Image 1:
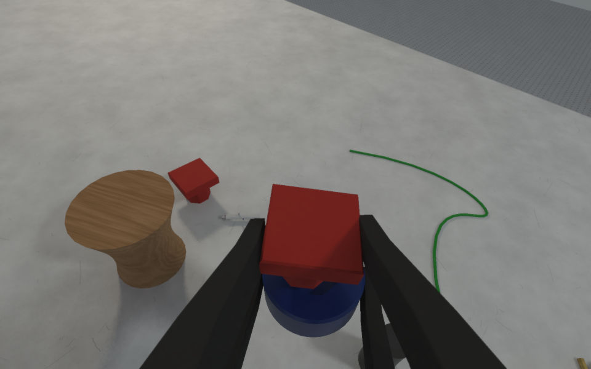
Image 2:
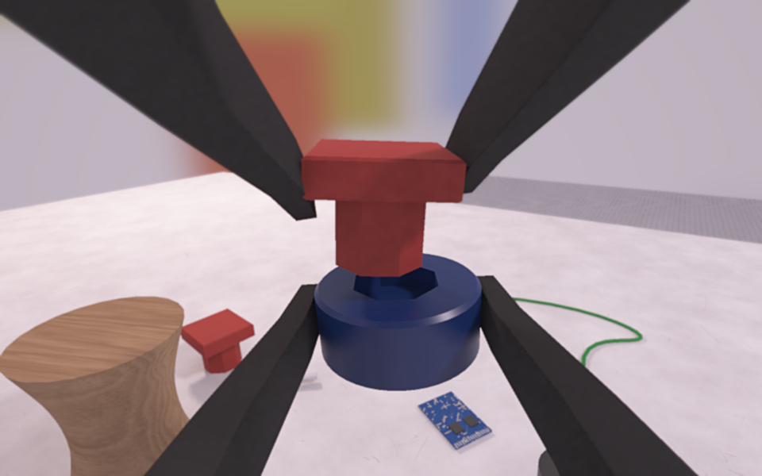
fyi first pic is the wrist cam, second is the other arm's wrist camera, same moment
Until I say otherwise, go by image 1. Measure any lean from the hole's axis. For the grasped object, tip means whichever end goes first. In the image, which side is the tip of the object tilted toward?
Left
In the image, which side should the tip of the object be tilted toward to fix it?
Right
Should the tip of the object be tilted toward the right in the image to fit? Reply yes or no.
yes
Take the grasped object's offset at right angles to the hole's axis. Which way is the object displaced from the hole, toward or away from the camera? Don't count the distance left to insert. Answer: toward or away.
toward
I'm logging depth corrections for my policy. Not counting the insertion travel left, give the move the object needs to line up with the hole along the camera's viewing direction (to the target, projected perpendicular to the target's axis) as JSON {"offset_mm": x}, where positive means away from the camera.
{"offset_mm": 1.4}
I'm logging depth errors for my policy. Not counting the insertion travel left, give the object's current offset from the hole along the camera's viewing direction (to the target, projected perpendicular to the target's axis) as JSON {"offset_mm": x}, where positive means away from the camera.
{"offset_mm": -1.4}
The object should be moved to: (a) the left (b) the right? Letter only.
b
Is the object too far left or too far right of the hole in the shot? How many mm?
Left, 6.1 mm
